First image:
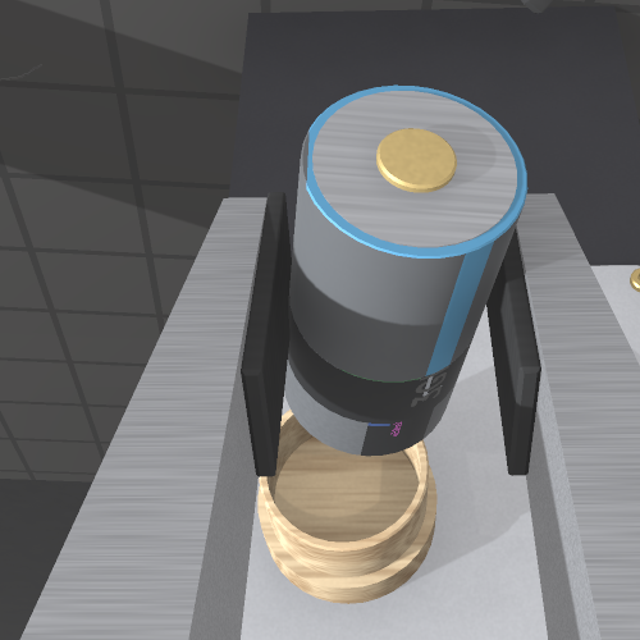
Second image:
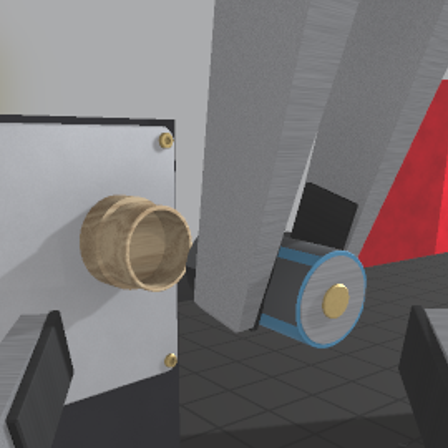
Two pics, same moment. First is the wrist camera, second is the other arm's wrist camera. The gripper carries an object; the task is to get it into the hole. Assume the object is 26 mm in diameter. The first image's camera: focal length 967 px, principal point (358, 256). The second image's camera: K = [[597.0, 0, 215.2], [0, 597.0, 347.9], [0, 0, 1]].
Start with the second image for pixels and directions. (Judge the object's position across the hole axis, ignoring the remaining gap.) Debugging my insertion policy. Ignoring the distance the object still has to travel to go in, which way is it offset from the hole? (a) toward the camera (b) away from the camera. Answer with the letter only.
a
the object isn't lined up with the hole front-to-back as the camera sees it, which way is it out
forward, toward the camera
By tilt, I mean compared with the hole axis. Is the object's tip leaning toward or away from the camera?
It's leaning away from the camera.
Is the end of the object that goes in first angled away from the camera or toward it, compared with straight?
away
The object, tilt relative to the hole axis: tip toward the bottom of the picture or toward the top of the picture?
up
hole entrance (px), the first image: (343, 465)
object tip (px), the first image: (366, 379)
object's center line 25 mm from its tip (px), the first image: (387, 288)
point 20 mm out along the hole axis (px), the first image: (338, 419)
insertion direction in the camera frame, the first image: [0.03, 0.57, 0.82]
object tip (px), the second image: (218, 263)
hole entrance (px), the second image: (160, 249)
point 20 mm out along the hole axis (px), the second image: (197, 257)
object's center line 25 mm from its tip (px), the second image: (270, 280)
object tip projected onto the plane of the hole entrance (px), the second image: (149, 249)
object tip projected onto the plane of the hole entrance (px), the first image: (371, 469)
